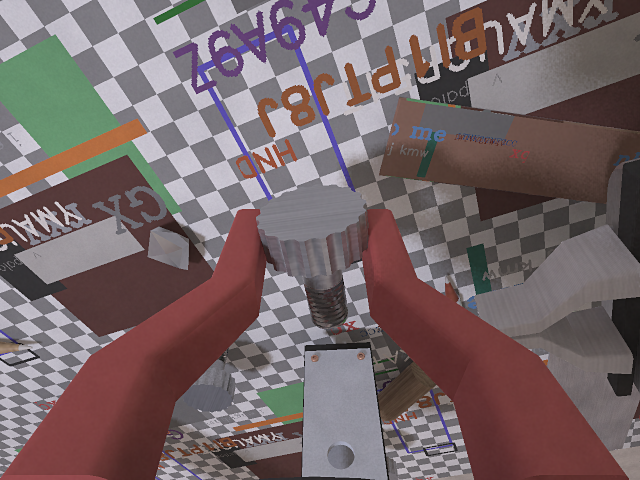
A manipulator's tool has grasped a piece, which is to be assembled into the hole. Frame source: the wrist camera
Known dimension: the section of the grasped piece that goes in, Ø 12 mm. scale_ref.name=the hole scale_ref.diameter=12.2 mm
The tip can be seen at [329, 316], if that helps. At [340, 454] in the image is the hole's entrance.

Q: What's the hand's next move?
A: Swing the piece's back end 4° right and 3° closer to the camera, pivoting on its tip. Move the piece 2.4 mm closer to the camera. Then push it straight in.
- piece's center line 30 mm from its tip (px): [315, 237]
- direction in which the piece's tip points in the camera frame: [0.15, 0.81, 0.57]
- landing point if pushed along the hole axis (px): [340, 449]
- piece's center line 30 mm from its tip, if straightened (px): [323, 239]
